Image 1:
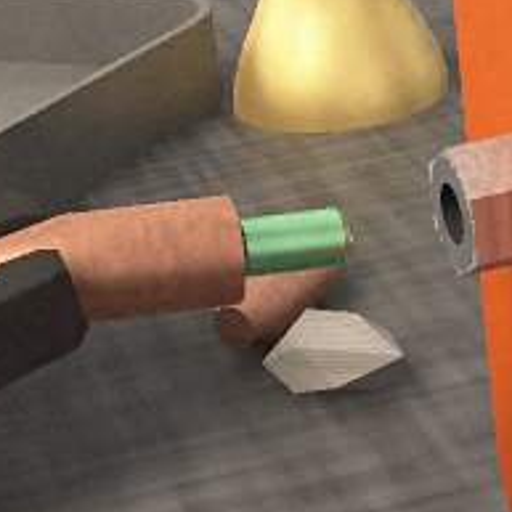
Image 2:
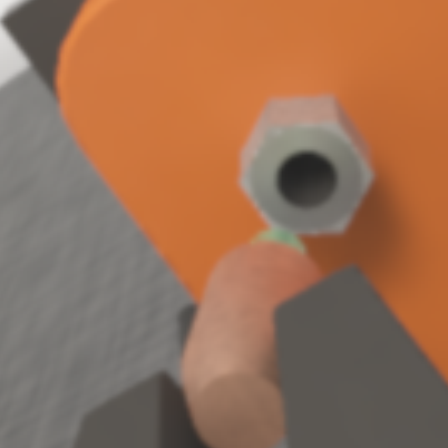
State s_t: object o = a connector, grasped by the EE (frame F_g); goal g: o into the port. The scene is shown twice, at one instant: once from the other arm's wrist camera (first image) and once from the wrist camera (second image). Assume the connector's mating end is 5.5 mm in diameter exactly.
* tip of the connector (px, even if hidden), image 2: (276, 254)
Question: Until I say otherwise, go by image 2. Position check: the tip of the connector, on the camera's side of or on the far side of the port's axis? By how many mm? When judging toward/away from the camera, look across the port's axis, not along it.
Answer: 3.8 mm to the far side
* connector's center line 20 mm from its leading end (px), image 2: (257, 340)
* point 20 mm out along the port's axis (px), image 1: (247, 260)
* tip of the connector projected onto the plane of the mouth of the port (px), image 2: (276, 217)
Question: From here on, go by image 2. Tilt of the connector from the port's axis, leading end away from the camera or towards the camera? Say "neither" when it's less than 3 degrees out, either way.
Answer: away
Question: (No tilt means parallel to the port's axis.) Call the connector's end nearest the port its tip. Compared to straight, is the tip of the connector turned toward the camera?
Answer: No
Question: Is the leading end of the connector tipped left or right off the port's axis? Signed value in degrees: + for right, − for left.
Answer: 4
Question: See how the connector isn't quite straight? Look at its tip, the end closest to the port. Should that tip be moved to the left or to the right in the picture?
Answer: Left
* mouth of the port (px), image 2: (306, 179)
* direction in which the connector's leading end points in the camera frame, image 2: [0.18, -0.30, 0.94]
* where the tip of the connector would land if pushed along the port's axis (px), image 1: (437, 214)
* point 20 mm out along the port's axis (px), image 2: (311, 263)
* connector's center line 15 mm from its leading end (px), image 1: (190, 255)
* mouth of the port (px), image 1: (452, 213)
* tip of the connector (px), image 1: (345, 235)
